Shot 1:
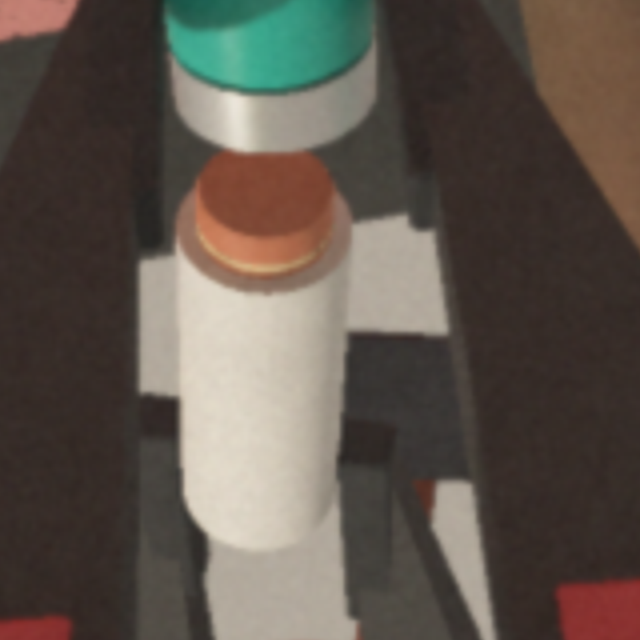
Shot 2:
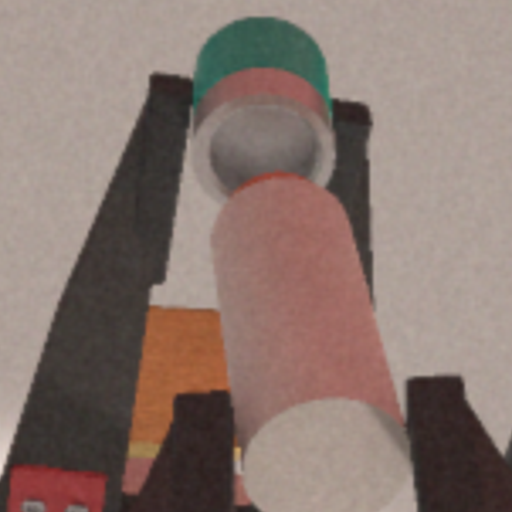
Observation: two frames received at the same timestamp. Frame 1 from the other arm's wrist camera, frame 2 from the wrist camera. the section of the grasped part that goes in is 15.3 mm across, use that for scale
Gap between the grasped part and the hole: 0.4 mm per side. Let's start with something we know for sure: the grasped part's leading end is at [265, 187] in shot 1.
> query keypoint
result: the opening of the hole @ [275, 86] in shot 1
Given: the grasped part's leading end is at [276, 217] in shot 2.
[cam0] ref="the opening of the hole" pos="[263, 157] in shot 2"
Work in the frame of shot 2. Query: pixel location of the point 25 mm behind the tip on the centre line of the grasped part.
[296, 316]
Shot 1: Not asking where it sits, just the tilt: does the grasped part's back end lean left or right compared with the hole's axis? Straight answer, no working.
Left
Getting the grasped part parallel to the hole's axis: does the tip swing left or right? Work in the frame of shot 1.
Left
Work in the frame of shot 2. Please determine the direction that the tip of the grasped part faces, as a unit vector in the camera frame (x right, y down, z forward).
[-0.11, -0.63, 0.77]
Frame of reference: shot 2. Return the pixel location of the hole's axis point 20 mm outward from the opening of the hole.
[265, 237]
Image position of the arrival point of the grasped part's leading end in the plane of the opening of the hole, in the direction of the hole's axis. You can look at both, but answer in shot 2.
[274, 166]
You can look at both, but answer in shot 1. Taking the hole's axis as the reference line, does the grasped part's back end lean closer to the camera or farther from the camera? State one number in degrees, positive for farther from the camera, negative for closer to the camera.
5
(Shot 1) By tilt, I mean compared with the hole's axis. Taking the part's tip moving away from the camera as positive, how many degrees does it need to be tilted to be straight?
5°
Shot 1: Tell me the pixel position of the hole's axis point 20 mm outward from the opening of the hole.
[285, 226]
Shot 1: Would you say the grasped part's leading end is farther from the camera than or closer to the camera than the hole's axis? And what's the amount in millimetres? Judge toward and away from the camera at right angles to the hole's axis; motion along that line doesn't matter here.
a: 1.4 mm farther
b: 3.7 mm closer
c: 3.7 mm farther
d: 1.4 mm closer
d
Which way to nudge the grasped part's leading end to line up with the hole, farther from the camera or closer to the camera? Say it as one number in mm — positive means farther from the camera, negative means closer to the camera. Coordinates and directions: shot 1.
1.4
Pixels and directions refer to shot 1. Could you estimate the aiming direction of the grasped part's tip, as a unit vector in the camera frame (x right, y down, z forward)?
[0.00, -0.76, -0.64]
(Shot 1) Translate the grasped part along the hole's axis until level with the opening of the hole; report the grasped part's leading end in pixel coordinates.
[258, 96]
